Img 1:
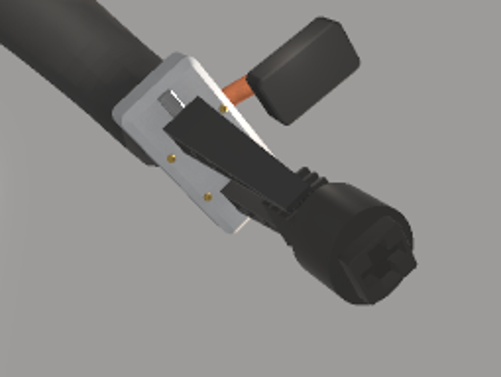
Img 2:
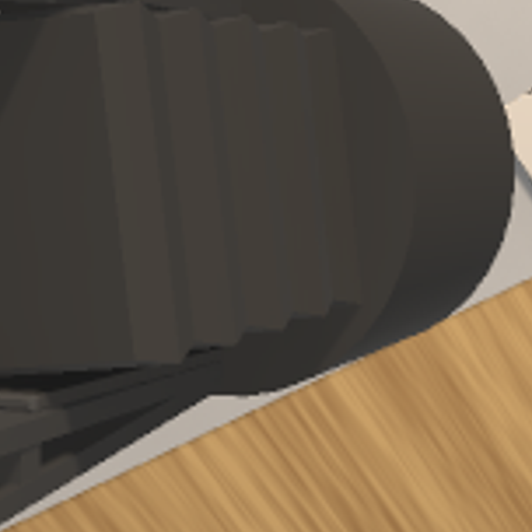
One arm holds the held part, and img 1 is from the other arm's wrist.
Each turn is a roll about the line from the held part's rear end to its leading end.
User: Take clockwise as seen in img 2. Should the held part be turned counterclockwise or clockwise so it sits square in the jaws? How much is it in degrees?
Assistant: Clockwise, 8°

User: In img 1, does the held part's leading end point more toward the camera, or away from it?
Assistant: Toward

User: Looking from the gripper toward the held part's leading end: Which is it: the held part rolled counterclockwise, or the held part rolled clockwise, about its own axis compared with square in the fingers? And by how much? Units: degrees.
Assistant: Counterclockwise, 8°
